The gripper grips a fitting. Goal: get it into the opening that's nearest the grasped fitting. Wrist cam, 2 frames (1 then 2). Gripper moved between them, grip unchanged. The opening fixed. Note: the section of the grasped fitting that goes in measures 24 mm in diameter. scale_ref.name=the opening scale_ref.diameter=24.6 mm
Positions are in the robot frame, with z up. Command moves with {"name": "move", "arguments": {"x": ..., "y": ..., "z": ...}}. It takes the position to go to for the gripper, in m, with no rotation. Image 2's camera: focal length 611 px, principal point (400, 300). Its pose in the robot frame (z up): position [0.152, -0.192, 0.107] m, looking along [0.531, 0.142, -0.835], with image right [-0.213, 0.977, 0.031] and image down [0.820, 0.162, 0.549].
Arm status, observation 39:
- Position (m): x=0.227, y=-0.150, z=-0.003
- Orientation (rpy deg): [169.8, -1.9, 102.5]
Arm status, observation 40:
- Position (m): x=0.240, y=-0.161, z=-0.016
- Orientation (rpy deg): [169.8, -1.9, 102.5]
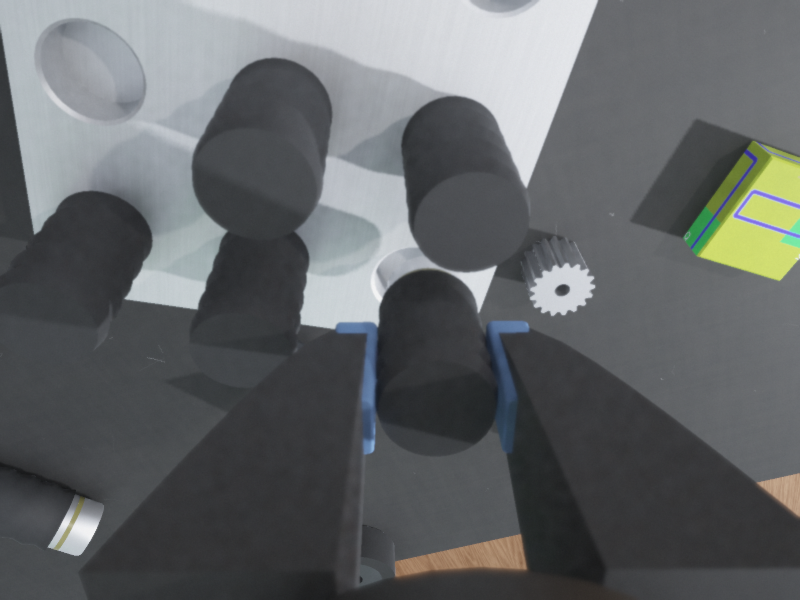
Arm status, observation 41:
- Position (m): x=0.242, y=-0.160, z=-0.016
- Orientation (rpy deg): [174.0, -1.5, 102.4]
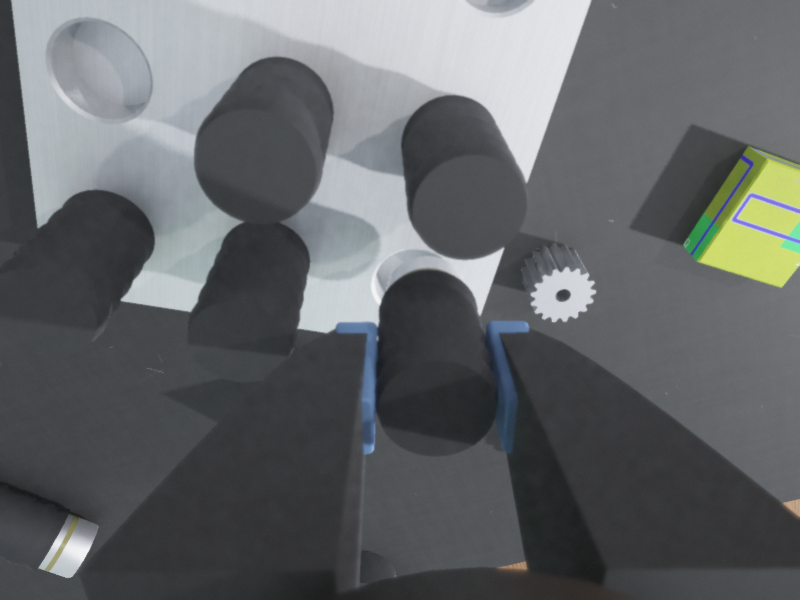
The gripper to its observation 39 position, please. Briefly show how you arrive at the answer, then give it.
Now at x=0.242, y=-0.160, z=-0.016
Move by x=-0.015, y=0.010, z=0.013
x: 0.242 - 0.015 = 0.227
y: -0.160 + 0.010 = -0.150
z: -0.016 + 0.013 = -0.003
Final answer: {"name": "move", "arguments": {"x": 0.227, "y": -0.150, "z": -0.003}}
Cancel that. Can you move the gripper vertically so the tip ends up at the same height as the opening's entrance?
{"name": "move", "arguments": {"x": 0.242, "y": -0.160, "z": -0.029}}
